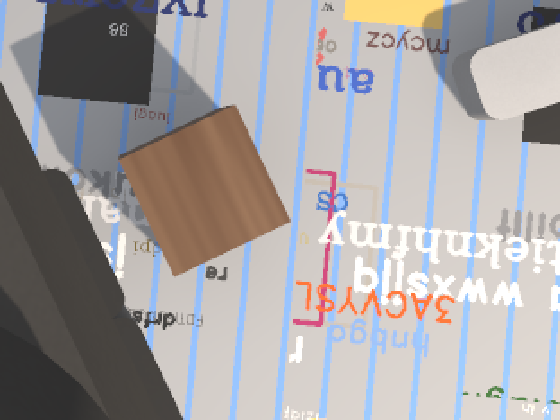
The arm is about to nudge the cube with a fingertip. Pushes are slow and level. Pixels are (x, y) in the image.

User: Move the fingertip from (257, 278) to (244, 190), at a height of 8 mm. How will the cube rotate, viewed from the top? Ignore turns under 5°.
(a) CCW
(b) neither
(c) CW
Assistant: a
